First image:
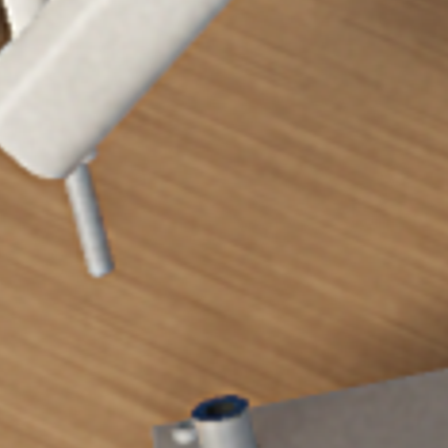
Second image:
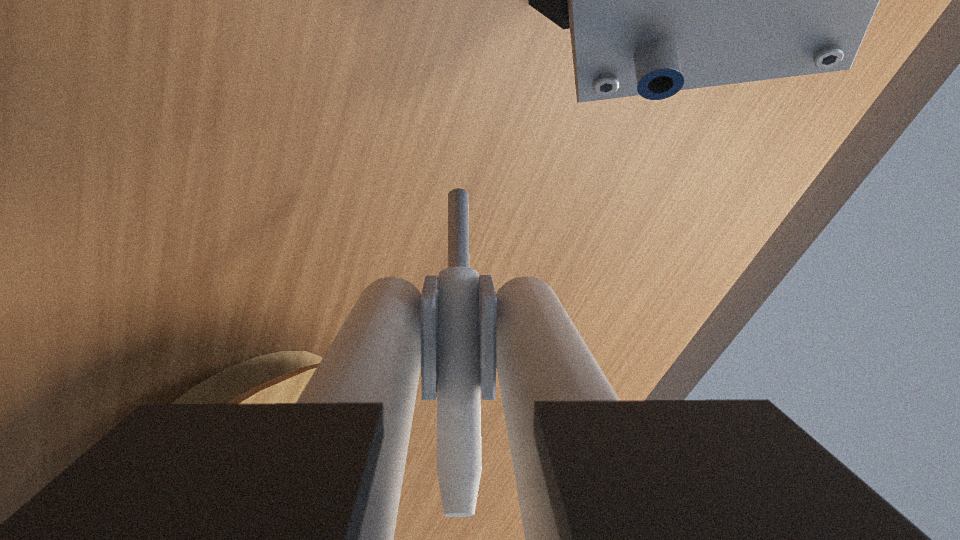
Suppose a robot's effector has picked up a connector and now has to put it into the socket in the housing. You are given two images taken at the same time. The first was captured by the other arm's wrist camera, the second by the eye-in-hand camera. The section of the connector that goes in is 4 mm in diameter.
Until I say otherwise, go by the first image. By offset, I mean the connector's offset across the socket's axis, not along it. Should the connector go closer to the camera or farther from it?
Closer
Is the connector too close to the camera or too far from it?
Too far
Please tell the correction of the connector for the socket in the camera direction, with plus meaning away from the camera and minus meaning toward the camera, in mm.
-40 mm
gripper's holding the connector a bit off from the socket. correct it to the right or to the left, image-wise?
to the right
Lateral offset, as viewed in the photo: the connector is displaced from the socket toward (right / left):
Left
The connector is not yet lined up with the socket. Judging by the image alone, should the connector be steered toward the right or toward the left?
Toward the right
